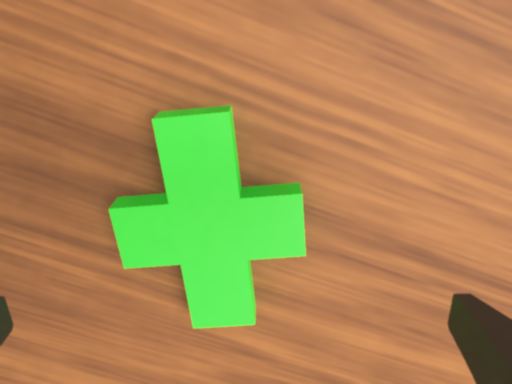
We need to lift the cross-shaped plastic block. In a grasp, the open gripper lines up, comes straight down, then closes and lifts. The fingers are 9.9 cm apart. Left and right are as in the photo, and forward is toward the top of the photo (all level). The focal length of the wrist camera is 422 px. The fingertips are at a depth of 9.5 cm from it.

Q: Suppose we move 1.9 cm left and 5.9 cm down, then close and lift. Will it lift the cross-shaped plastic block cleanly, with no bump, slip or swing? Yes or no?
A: No

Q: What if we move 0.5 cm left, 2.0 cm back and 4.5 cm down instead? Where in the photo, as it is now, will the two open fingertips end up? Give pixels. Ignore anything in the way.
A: [81, 272] and [372, 270]

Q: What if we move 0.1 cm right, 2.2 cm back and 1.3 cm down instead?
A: [57, 344] and [419, 343]

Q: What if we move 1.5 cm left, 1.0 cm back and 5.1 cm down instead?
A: [55, 236] and [341, 233]

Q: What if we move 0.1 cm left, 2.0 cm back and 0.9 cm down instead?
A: [41, 349] and [416, 348]
